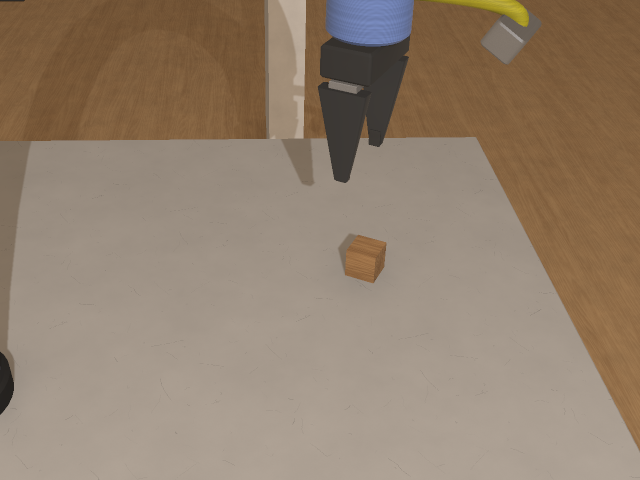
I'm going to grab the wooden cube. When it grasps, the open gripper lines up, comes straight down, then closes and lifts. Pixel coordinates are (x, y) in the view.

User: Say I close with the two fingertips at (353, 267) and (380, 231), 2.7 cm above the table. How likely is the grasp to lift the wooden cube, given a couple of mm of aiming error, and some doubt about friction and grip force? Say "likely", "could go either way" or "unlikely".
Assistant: could go either way
